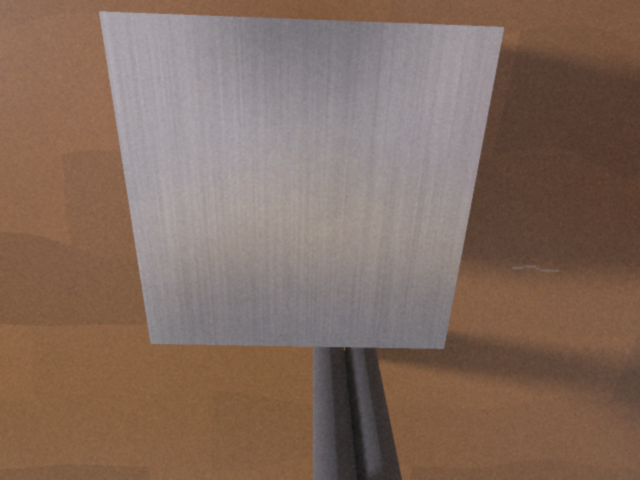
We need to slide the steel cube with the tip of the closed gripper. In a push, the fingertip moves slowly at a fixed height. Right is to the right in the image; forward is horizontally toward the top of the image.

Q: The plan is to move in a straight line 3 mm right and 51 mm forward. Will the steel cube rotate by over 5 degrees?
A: Yes.

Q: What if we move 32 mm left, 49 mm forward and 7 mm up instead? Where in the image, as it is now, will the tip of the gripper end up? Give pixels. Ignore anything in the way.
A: [185, 175]

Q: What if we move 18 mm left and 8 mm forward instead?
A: [273, 328]
